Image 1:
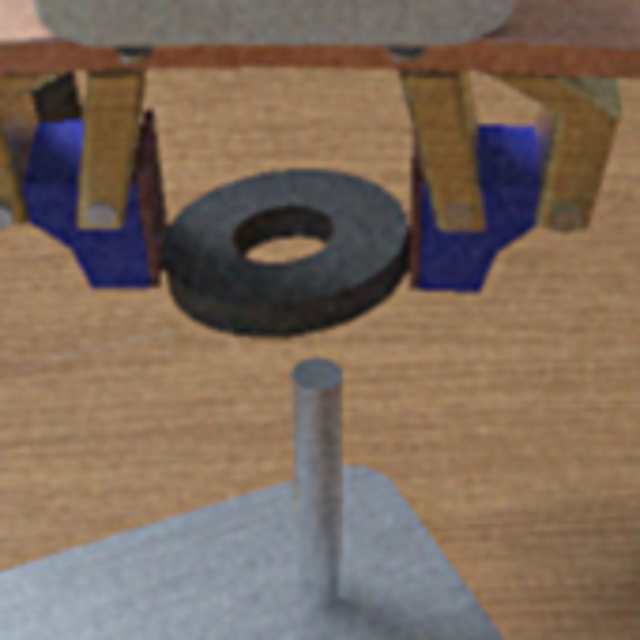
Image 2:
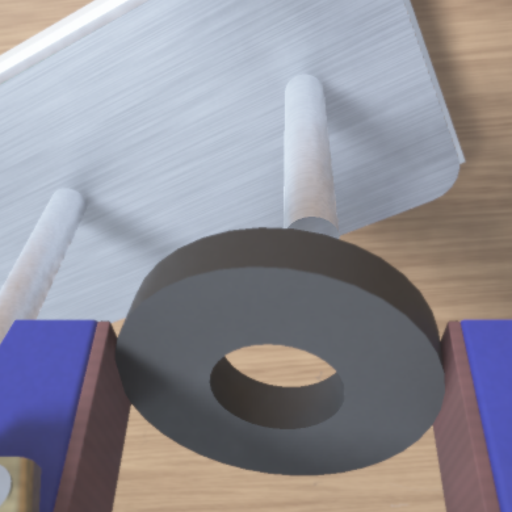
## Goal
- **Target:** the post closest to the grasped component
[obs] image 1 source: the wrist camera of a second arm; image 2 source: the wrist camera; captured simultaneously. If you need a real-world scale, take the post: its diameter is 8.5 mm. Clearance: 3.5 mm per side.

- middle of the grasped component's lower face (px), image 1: [288, 266]
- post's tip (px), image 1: [316, 373]
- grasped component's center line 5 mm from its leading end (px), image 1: [284, 240]
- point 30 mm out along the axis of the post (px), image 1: [314, 219]
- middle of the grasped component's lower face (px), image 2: [282, 347]
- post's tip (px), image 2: [311, 239]
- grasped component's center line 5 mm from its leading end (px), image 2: [278, 380]
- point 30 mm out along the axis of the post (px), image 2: [319, 406]
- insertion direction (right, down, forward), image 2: [0.00, -0.65, 0.76]
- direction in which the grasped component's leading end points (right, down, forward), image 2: [0.10, -0.65, 0.75]
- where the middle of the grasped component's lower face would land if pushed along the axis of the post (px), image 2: [283, 240]
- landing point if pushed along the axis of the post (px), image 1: [291, 373]

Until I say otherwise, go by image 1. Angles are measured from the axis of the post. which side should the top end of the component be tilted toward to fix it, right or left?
right

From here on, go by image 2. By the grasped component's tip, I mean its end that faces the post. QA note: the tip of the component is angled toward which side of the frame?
Right

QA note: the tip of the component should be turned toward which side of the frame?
Left
